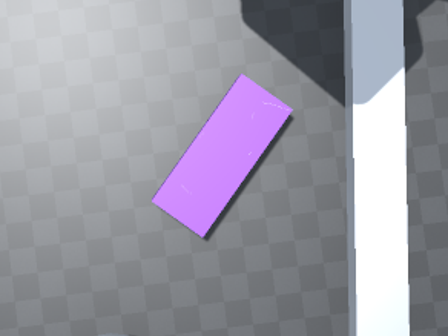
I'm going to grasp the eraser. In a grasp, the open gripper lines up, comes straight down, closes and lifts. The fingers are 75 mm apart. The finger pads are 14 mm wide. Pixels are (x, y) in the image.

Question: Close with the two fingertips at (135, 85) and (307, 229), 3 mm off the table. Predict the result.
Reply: It's held firmly, and lifts cleanly.
